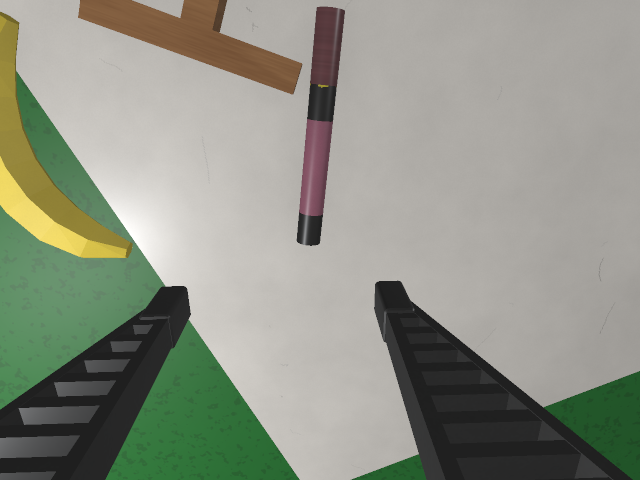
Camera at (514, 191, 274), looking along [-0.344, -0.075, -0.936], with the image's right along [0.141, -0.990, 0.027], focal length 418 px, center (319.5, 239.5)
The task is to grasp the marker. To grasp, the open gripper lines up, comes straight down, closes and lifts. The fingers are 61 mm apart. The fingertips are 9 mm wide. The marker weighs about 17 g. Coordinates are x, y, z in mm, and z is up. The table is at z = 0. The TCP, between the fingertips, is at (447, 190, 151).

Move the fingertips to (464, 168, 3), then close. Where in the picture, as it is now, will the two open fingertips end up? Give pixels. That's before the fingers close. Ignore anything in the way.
(285, 171) and (378, 169)

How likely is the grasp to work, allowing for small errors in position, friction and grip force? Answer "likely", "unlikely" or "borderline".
likely

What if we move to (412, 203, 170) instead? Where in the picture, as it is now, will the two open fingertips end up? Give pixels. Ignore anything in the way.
(130, 422) and (325, 416)

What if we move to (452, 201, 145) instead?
(163, 275) and (344, 270)

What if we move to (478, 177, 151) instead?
(236, 216) and (435, 212)

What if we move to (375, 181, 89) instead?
(234, 364) and (349, 361)
